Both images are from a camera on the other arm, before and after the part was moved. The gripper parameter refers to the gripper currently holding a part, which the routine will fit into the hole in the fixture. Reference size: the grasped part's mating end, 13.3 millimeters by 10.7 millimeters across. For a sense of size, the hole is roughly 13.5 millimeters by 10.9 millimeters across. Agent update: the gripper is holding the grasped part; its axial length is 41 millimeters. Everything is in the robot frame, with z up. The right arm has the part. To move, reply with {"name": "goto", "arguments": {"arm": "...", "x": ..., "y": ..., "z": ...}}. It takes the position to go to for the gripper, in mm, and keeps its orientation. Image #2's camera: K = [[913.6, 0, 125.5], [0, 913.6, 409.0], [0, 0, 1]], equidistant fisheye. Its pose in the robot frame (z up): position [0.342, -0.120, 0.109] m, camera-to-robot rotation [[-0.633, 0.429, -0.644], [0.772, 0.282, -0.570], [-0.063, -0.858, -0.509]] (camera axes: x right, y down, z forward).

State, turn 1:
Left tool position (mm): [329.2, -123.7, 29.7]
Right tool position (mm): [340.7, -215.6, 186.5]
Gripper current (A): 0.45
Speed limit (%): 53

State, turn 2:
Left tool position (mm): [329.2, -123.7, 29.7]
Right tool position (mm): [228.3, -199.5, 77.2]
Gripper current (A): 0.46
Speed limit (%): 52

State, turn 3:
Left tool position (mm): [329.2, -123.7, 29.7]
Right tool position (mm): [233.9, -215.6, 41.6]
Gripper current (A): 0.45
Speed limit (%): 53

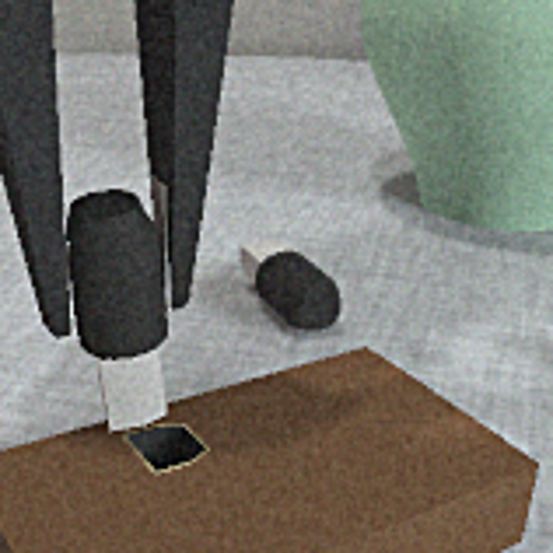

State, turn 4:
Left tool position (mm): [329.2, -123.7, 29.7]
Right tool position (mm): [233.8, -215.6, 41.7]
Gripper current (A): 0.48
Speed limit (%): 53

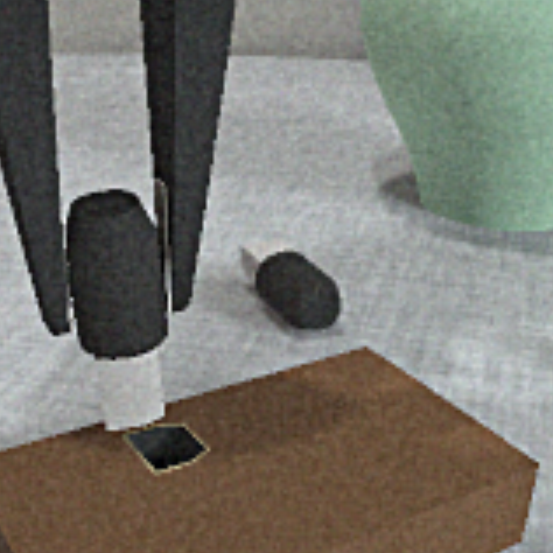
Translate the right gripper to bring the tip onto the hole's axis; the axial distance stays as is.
{"name": "goto", "arguments": {"arm": "right", "x": 235.0, "y": -207.1, "z": 41.7}}

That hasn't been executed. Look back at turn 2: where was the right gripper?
[228.3, -199.5, 77.2]
